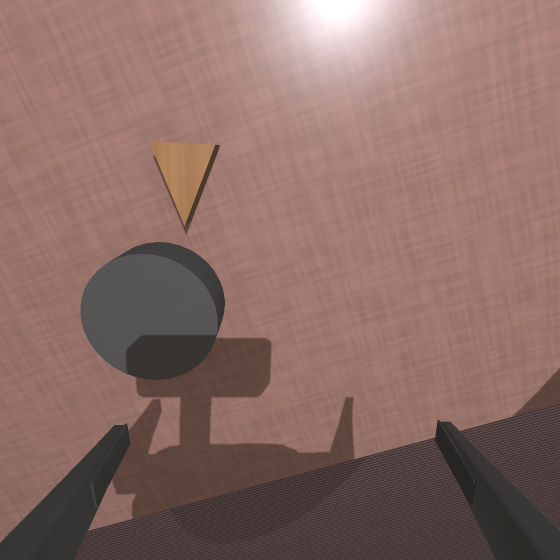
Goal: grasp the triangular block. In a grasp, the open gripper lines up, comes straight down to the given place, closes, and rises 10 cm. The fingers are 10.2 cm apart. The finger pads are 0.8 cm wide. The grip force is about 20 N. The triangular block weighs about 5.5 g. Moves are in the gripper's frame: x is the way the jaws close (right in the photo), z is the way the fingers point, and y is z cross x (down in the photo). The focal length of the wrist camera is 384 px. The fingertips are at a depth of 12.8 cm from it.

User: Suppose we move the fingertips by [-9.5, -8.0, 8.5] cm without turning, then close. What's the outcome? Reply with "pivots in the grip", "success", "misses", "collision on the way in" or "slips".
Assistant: collision on the way in

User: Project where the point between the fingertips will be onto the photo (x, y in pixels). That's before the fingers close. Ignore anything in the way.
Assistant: [80, 174]

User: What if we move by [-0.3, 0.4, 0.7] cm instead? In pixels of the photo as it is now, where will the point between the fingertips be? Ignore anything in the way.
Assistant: [274, 427]

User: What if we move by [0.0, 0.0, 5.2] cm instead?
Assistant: [281, 354]

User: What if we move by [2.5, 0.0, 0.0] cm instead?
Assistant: [357, 431]

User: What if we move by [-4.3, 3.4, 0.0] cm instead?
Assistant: [164, 512]
